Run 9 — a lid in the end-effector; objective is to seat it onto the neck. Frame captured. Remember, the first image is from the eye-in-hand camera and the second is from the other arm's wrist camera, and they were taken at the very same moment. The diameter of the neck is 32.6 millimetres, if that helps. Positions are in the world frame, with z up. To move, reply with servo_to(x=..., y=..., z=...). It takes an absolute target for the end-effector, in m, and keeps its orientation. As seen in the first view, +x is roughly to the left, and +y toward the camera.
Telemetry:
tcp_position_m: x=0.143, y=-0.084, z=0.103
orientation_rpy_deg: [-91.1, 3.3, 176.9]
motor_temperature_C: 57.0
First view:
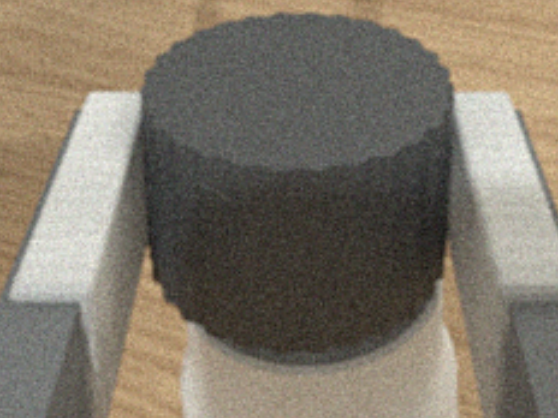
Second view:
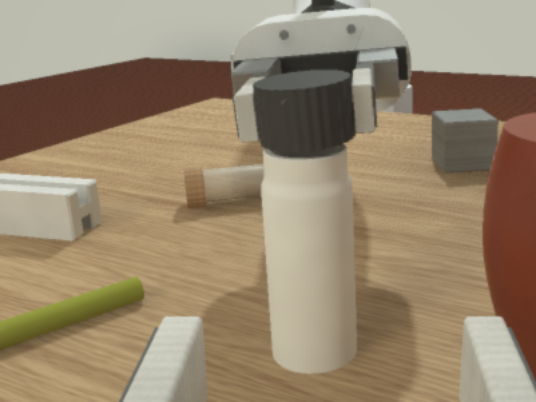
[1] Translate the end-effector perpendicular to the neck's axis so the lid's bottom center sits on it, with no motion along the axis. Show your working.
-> Now at x=0.143, y=-0.084, z=0.103
Move by x=-0.001, y=0.000, z=0.000
x: 0.143 - 0.001 = 0.142
y: -0.084 + 0.000 = -0.084
z: 0.103 + 0.000 = 0.103
Answer: servo_to(x=0.142, y=-0.084, z=0.103)
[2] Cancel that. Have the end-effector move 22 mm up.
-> servo_to(x=0.143, y=-0.084, z=0.125)
